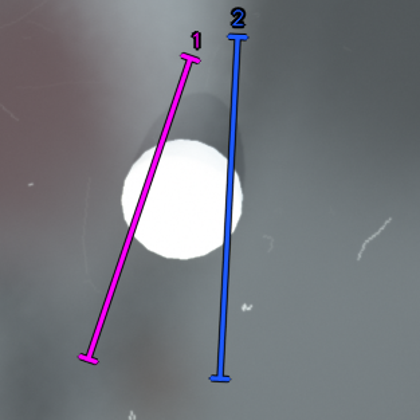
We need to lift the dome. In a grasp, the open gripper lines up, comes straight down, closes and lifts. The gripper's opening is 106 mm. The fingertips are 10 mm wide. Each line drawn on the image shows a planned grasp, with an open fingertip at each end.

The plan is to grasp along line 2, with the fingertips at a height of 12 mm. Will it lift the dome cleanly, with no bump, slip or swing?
No.
